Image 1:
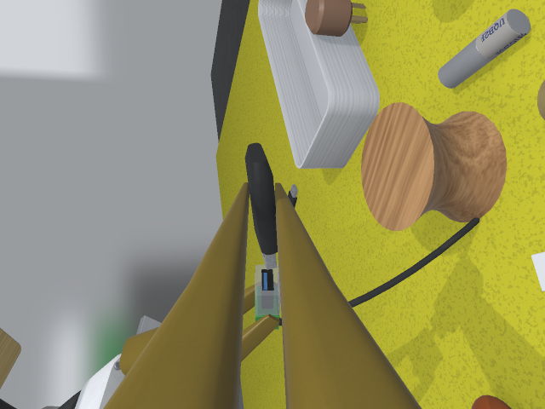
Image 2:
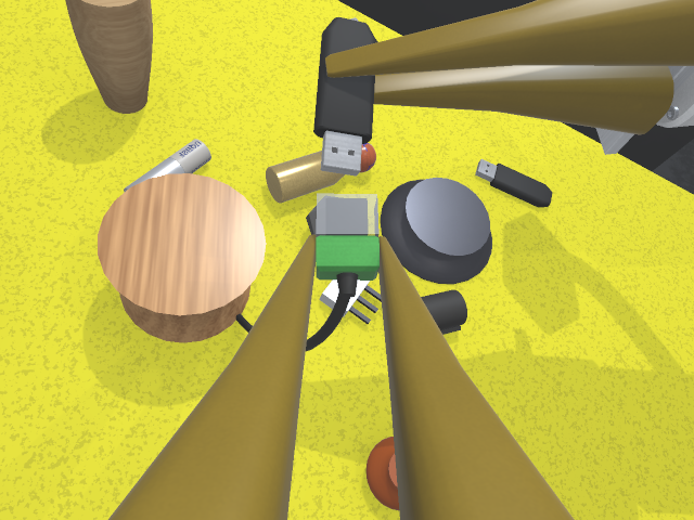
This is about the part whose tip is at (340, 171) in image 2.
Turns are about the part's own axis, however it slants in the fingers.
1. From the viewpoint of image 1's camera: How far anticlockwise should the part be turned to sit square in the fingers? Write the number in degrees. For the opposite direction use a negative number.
-13
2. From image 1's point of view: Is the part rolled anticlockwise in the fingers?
Yes
